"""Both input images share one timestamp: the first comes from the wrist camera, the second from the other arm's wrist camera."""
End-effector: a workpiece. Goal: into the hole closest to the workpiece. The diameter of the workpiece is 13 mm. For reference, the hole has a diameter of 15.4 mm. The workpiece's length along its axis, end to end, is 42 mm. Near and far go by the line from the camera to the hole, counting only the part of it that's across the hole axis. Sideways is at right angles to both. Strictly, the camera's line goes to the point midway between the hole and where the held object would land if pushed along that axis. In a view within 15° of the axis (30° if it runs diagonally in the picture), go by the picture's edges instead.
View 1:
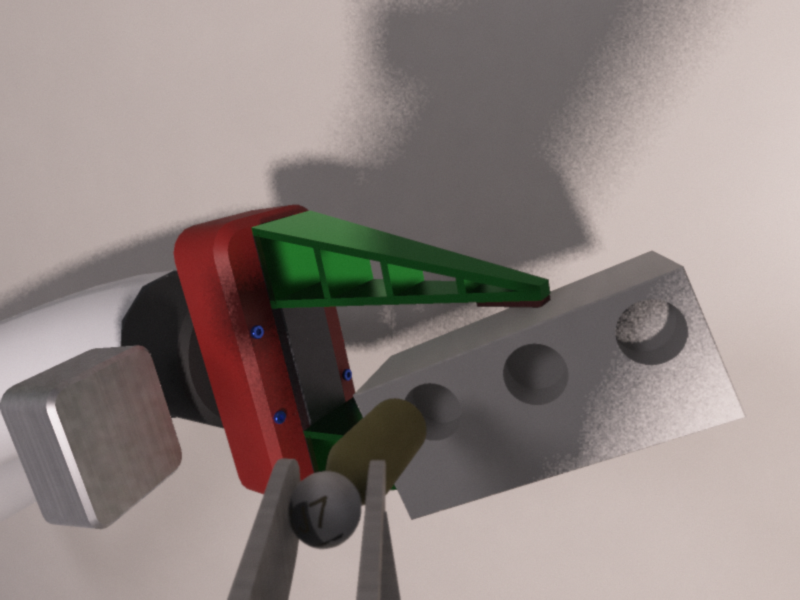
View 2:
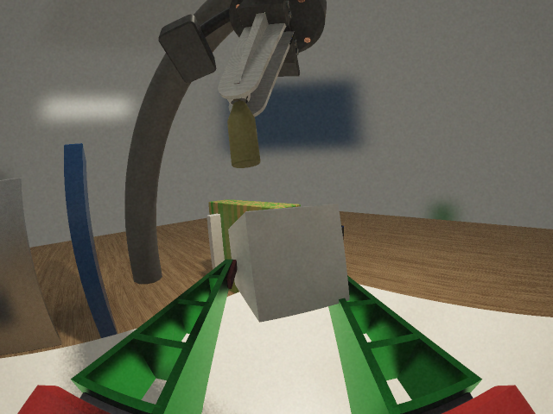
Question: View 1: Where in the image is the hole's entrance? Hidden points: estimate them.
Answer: [431, 412]
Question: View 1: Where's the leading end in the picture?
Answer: [398, 426]
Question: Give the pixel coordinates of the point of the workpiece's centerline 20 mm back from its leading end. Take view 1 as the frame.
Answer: [363, 466]
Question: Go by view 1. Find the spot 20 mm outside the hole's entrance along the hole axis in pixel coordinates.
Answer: [415, 444]
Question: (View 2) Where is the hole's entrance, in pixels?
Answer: [264, 215]
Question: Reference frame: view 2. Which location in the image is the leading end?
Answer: [246, 164]
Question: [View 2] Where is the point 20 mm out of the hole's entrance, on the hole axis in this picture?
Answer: [259, 171]
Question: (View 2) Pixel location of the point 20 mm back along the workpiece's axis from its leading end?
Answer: [241, 123]
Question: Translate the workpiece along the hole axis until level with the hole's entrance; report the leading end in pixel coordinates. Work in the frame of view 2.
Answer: [251, 216]
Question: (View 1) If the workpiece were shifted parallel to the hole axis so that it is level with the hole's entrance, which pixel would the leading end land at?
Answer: [420, 391]
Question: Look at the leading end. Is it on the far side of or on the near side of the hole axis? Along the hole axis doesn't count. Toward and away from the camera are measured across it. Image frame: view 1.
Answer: Near side
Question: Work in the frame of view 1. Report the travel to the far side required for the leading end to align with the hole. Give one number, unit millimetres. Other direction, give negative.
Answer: 3.1
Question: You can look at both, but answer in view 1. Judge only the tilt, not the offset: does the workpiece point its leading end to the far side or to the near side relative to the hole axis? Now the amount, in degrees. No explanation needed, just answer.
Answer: Near side, 2 degrees
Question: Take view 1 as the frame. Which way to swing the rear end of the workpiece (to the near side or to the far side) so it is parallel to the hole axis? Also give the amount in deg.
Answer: Near side, 2 degrees
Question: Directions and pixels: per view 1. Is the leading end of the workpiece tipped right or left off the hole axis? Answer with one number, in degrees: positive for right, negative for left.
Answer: 5
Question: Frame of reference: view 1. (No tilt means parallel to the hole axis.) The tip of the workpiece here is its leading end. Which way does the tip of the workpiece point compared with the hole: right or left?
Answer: Right
